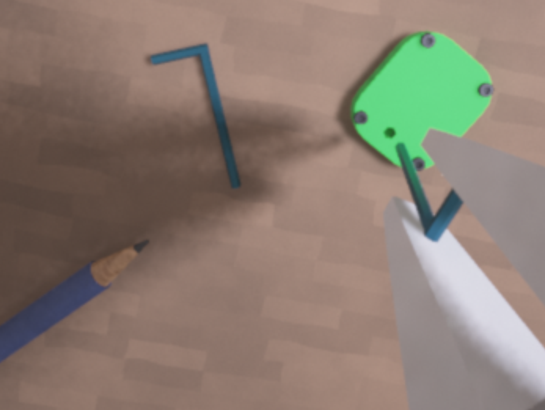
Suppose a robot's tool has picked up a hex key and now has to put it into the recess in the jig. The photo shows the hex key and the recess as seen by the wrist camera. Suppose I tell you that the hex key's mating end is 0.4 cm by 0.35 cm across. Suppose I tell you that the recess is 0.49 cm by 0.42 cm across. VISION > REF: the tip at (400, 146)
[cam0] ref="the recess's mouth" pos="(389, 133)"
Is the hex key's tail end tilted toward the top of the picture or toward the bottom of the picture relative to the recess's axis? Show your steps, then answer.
Tip at (400, 146)
50 mm back along its center line: (429, 223)
If it were straight, that would be at (446, 205)
The difference has a component of 19.1 px toward the bottom of the picture
At about 3.72 px/mm, that's 19.1 / 3.72 = 5.1 mm
Its tail end leans asin(5.1 / 50) = 6° that way, so its tip points toward the top of the picture
Answer: Down
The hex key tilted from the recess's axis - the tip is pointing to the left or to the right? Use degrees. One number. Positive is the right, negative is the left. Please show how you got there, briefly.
Tip at (400, 146)
50 mm back along its center line: (429, 223)
If it were straight, that would be at (446, 205)
The difference has a component of 15.4 px to the left
At about 3.97 px/mm, that's 15.4 / 3.97 = 3.9 mm
Its tail end leans asin(3.9 / 50) = 4° that way, so its tip points to the right
Answer: 4
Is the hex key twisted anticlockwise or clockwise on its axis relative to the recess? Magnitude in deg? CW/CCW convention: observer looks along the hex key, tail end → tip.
Can't tell exactly from this view: probably between 3° anticlockwise and 38° anticlockwise. A closer look or another angle would help.
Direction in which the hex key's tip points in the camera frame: [0.07, -0.32, 0.95]
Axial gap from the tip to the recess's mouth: 16.9 mm
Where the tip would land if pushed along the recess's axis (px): (389, 133)
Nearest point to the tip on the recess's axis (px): (400, 146)
